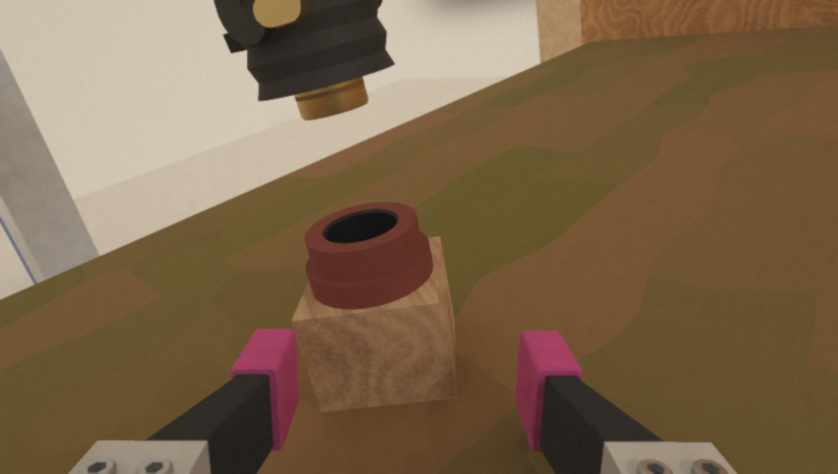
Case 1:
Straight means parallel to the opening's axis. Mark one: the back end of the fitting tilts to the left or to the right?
left
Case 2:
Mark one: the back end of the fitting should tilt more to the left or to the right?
right
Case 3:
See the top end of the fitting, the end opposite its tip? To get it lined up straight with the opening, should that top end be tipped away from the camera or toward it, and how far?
Toward the camera, 4.5 degrees.
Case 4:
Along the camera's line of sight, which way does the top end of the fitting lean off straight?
Away from the camera
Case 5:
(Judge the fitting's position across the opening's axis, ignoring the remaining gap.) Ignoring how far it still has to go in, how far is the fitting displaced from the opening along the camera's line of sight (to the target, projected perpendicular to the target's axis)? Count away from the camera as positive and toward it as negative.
+11.0 mm
